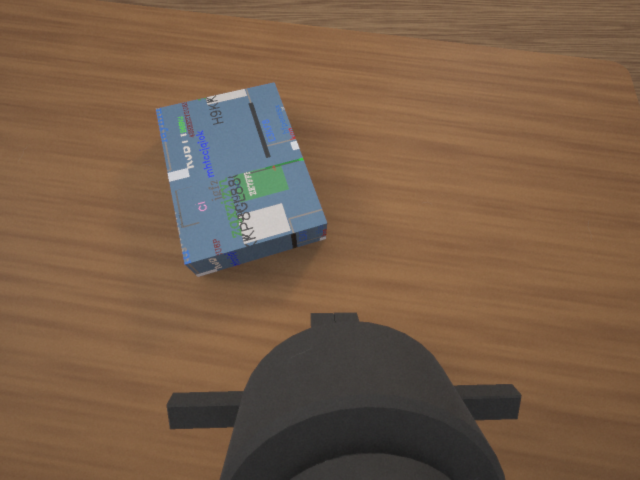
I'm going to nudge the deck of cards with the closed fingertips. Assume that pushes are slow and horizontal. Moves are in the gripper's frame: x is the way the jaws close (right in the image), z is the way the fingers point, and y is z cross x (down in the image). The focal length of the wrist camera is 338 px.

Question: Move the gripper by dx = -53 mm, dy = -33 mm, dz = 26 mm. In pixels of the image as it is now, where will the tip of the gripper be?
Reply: (223, 238)

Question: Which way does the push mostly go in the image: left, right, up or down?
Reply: left

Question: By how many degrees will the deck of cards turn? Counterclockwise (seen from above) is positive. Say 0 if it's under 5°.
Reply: -15
